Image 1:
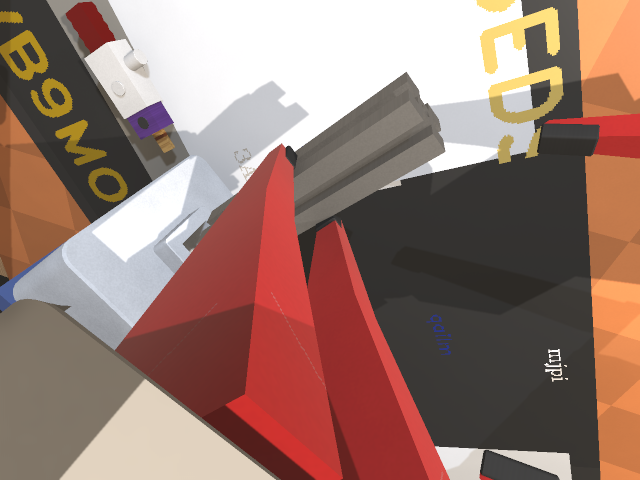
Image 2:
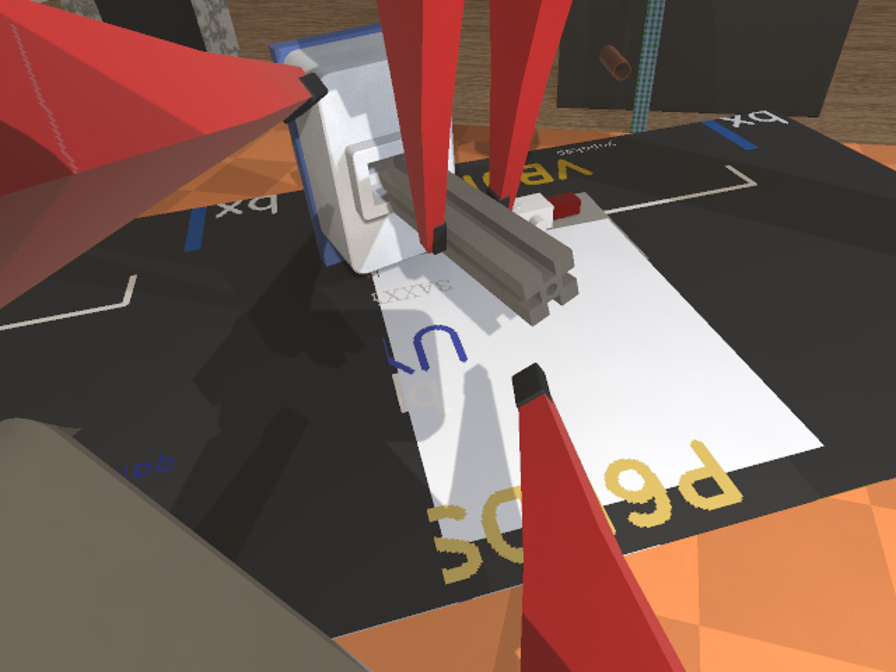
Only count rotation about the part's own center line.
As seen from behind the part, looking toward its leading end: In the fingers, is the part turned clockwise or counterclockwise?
Counterclockwise
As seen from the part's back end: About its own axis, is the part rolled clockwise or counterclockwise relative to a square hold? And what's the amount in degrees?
9° counterclockwise
